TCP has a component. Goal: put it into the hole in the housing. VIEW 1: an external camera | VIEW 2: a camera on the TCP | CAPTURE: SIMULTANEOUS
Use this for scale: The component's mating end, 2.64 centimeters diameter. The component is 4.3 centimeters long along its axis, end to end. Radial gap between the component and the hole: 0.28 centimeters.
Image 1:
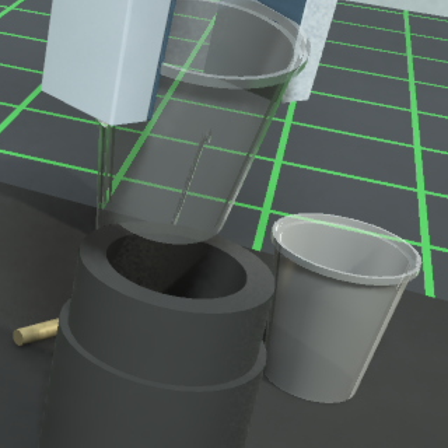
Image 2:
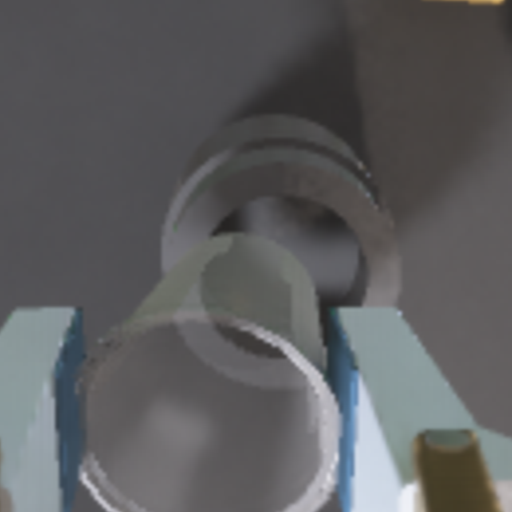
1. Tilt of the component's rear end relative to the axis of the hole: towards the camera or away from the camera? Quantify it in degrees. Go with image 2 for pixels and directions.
8° away
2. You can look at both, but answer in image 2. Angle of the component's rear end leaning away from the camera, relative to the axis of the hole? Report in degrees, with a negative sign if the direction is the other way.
8
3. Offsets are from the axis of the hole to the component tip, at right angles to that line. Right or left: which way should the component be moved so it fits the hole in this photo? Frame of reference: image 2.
right
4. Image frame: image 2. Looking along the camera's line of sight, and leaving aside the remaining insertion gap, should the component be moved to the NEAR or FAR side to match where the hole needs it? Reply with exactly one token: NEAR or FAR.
FAR
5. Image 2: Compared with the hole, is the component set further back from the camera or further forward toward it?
Further forward
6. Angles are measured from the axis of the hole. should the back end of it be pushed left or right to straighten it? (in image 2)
right
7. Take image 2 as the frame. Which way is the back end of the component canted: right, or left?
It's canted left.
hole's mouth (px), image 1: (176, 264)
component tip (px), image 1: (164, 206)
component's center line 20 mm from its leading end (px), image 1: (182, 129)
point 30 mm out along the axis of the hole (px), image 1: (201, 142)
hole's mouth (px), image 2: (283, 278)
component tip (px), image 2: (240, 303)
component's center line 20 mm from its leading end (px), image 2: (224, 359)
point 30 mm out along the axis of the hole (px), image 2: (290, 328)
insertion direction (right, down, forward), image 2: [-0.03, -0.37, 0.93]
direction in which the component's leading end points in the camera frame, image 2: [0.10, -0.51, 0.85]
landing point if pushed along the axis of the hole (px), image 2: (240, 279)
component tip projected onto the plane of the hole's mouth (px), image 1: (151, 271)
